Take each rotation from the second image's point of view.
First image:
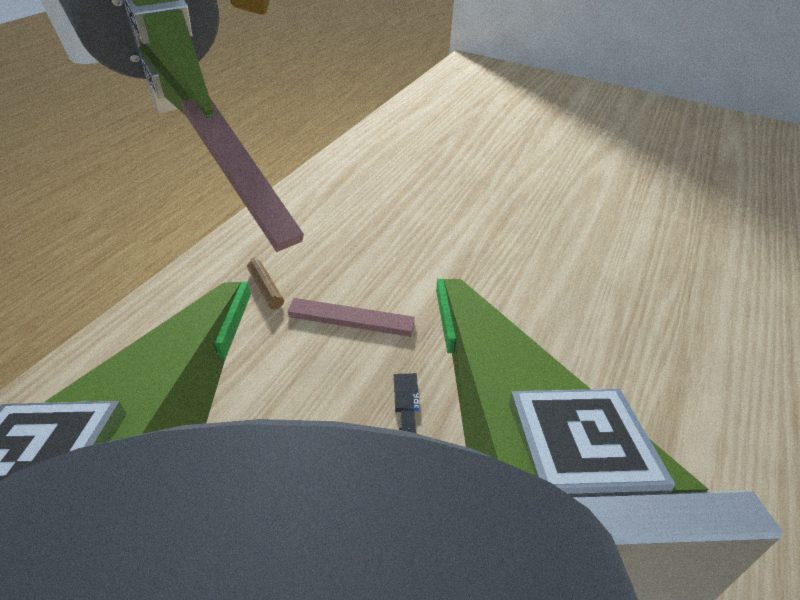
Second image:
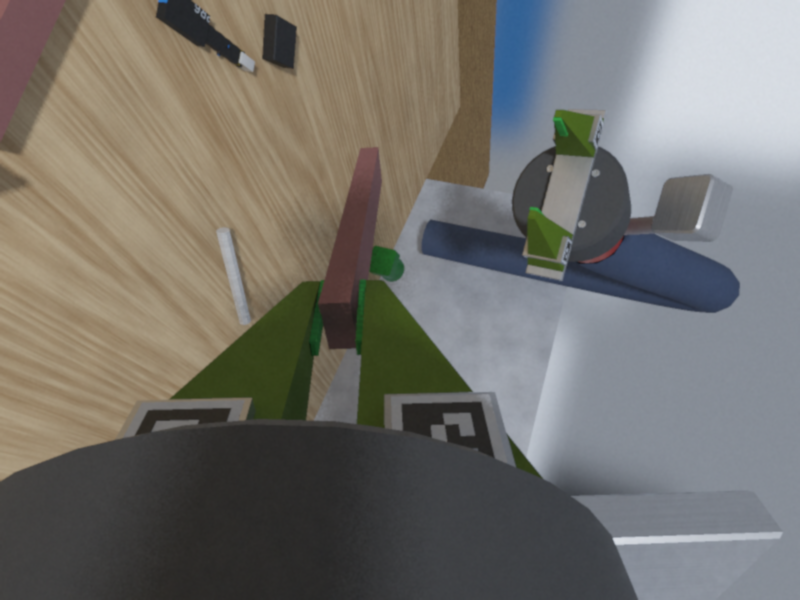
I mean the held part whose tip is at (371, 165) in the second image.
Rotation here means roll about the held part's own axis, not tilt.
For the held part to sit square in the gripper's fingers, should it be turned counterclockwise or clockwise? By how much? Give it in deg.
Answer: 4.5° clockwise
